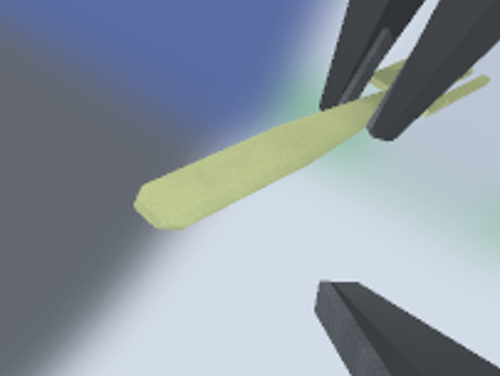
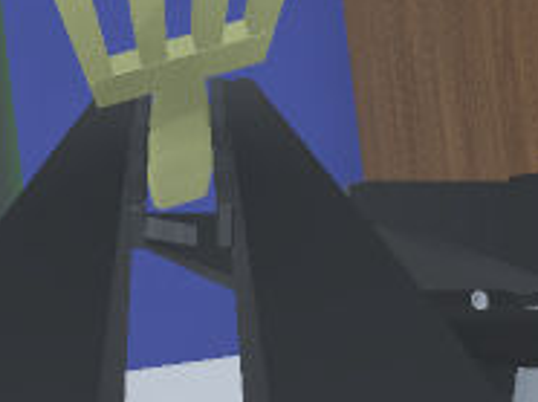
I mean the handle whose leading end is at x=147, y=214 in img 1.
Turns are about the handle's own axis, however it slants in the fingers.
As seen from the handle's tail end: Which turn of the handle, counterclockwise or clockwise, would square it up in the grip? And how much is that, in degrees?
Clockwise, 15 degrees
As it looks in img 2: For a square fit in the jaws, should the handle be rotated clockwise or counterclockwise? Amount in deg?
Clockwise, 15 degrees
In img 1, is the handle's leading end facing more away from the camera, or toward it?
Toward
